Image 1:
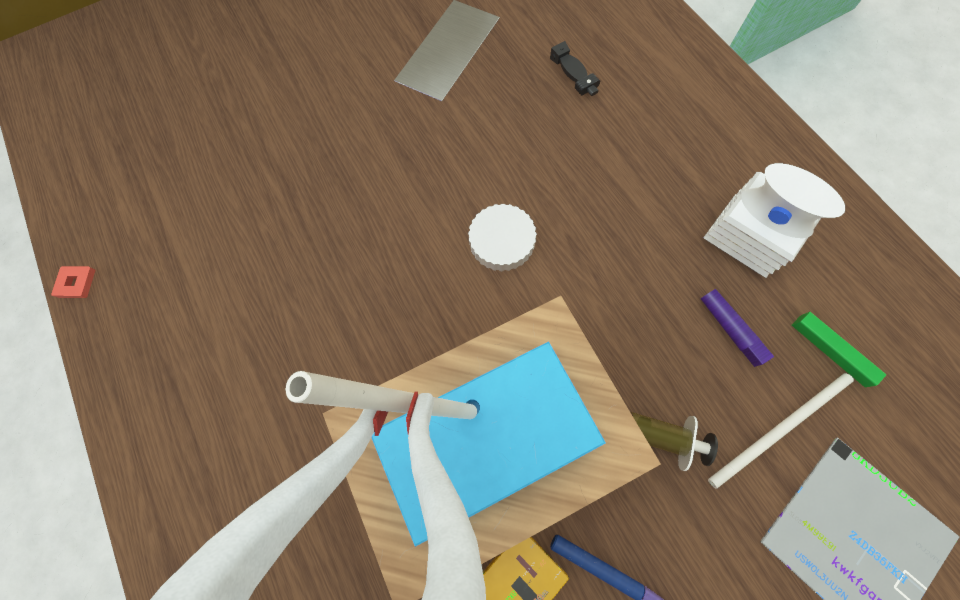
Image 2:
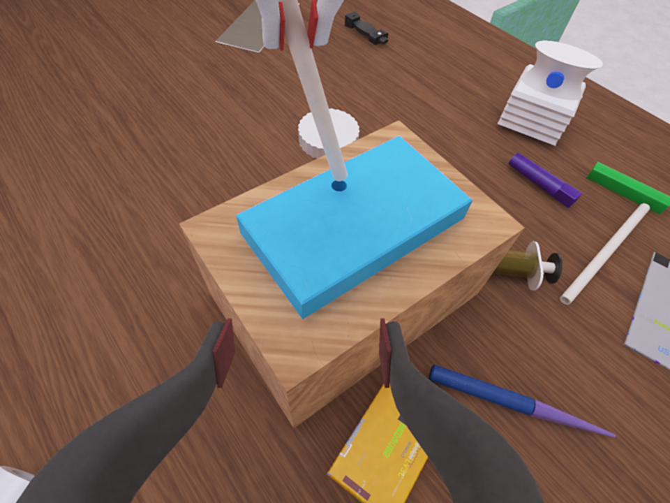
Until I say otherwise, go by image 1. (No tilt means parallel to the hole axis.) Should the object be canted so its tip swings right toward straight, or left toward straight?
Left
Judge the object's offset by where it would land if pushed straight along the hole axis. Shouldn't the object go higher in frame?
Yes
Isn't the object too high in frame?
No
